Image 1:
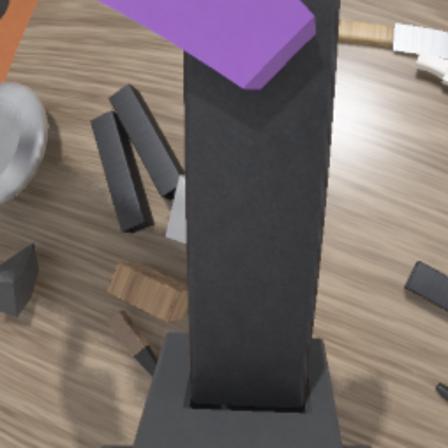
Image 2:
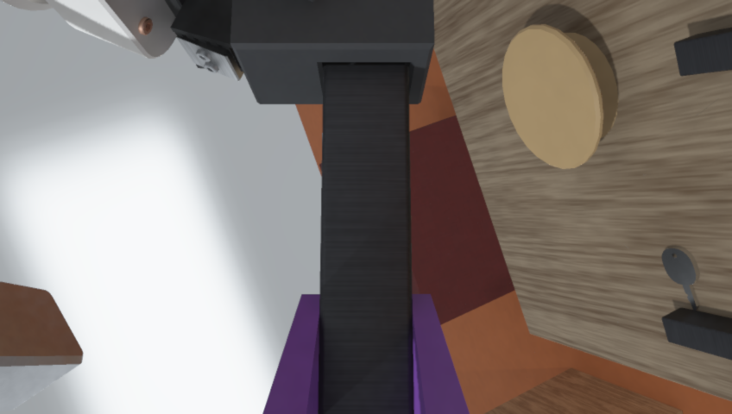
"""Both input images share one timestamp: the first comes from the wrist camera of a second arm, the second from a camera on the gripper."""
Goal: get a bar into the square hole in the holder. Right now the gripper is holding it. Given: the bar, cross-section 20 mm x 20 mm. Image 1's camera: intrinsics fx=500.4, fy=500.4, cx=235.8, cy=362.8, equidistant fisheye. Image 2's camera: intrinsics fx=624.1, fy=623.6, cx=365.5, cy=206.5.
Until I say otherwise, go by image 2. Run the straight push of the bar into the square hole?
Yes. It's lined up and straight, so guide it straight in.
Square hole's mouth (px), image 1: [248, 373]
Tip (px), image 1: [249, 372]
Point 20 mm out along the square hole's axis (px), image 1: [252, 277]
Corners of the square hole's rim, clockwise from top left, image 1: [200, 342], [299, 346], [306, 409], [188, 404]
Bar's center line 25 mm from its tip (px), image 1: [253, 249]
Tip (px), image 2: [366, 82]
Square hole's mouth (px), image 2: [366, 81]
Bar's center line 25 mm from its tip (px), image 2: [366, 180]
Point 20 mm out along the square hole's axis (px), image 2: [366, 159]
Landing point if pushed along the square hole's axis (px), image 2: [366, 81]
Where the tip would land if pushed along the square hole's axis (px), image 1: [248, 373]
